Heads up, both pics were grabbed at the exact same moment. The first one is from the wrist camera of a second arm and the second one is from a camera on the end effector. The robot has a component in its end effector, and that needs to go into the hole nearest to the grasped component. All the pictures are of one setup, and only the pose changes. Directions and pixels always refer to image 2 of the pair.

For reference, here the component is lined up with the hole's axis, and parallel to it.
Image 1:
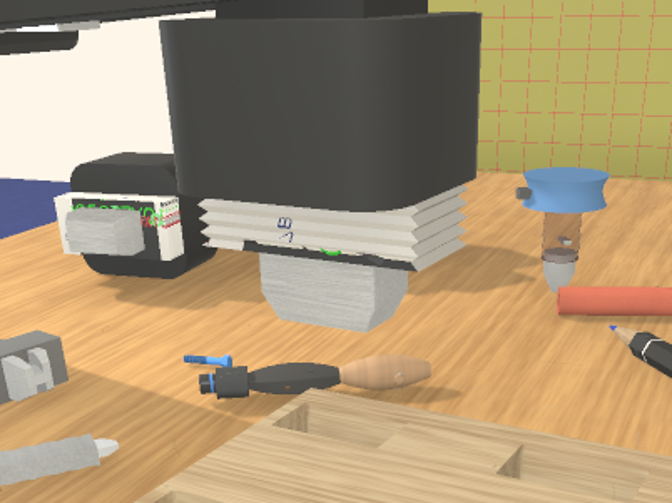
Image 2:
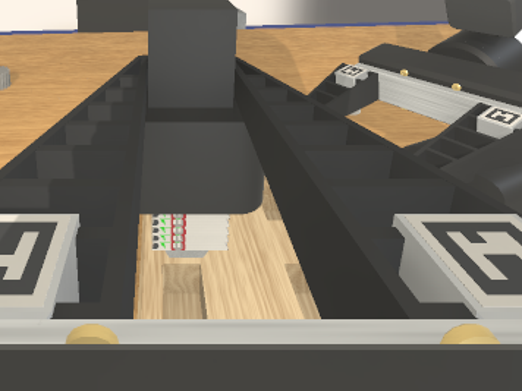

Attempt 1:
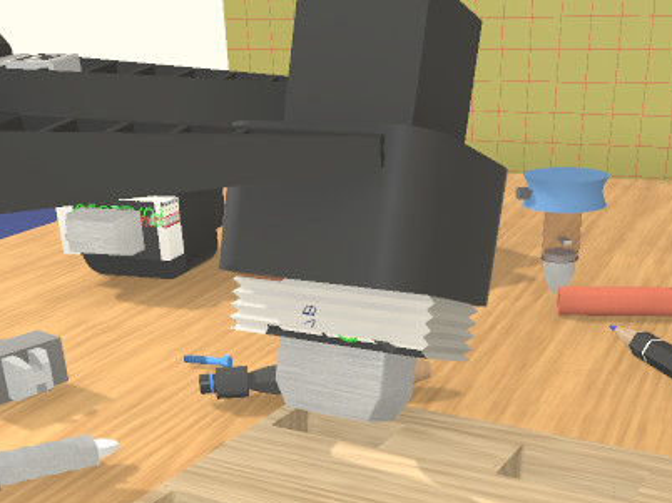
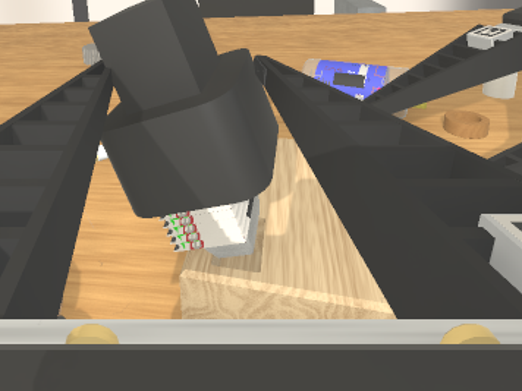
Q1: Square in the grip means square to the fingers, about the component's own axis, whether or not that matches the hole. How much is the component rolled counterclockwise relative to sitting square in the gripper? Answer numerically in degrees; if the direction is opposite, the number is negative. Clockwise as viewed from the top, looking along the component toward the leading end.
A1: -20

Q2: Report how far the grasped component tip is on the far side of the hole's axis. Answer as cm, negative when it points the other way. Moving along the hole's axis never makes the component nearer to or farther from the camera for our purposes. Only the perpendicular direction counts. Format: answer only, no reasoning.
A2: 0.01

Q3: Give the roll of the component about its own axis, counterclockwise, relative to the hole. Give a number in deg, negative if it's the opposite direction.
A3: -2

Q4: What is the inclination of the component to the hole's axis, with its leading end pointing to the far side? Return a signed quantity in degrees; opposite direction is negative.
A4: -2

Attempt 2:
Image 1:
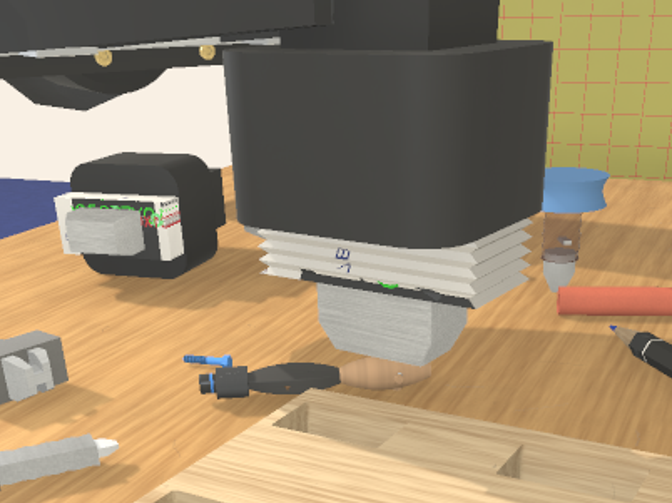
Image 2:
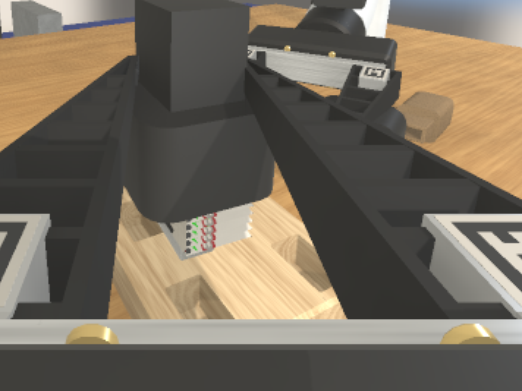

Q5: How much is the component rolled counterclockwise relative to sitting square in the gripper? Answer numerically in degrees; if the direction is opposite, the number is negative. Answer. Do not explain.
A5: 22

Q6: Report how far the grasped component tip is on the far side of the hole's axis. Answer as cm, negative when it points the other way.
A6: 1.37

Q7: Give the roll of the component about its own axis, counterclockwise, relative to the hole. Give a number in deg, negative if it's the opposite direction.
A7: -5

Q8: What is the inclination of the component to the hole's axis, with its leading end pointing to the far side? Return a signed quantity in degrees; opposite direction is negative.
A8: 0

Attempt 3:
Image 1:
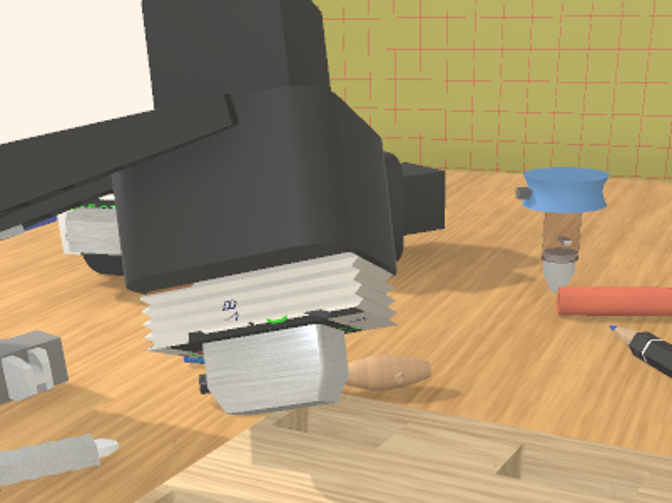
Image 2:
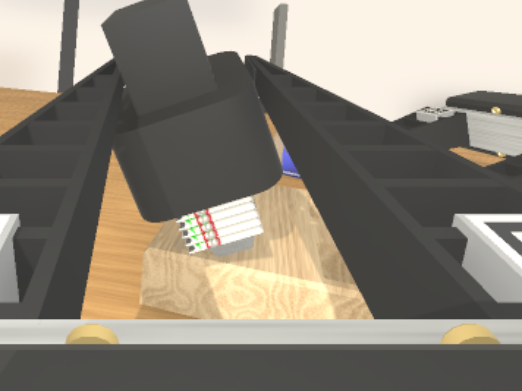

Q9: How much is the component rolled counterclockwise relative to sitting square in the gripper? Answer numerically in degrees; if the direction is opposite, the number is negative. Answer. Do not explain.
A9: -3

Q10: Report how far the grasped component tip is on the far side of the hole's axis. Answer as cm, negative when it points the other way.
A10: -1.01

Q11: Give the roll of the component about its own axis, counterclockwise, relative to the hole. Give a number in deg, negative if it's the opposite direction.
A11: 11

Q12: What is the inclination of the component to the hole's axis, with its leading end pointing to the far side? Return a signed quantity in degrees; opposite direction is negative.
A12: 16

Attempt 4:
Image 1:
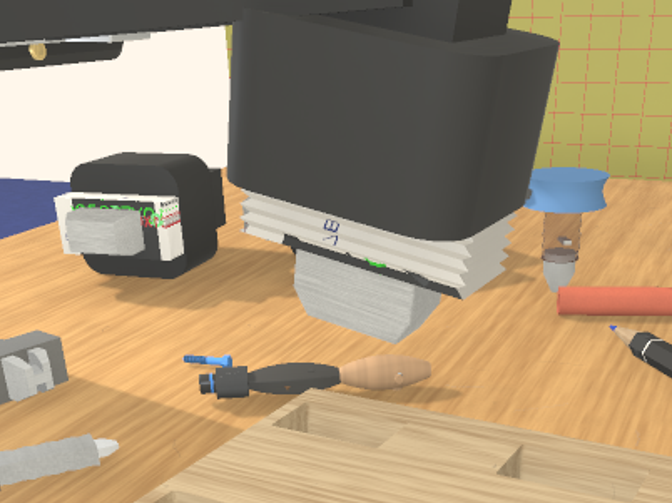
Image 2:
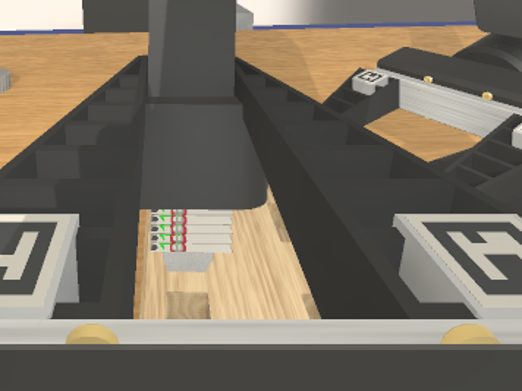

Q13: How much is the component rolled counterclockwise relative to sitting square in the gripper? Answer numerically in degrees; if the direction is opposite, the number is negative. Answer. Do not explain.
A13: 0

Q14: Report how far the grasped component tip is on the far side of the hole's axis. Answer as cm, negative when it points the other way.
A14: 0.68

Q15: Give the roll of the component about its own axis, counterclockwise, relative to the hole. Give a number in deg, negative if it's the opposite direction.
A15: 1

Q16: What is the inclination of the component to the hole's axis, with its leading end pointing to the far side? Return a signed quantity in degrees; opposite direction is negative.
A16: -10

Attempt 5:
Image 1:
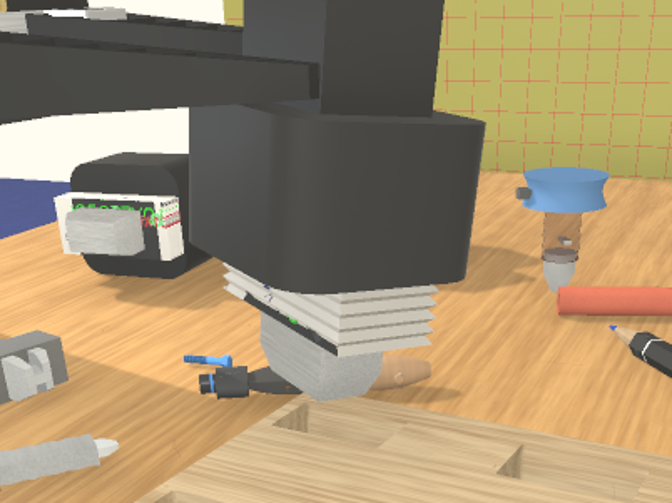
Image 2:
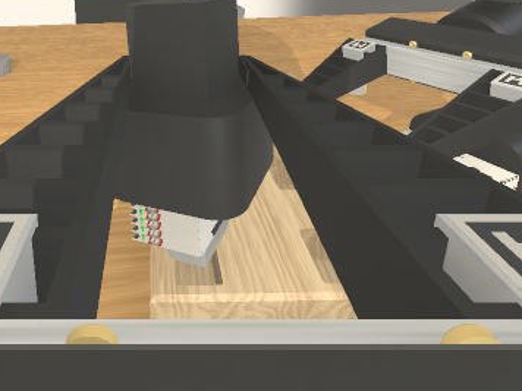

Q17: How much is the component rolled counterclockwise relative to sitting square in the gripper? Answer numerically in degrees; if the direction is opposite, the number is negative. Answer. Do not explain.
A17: -28

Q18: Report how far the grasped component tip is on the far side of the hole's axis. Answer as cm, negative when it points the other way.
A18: -0.58

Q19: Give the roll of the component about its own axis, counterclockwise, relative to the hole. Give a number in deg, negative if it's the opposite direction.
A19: -28

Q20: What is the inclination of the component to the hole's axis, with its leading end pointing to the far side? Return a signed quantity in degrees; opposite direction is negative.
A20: -4
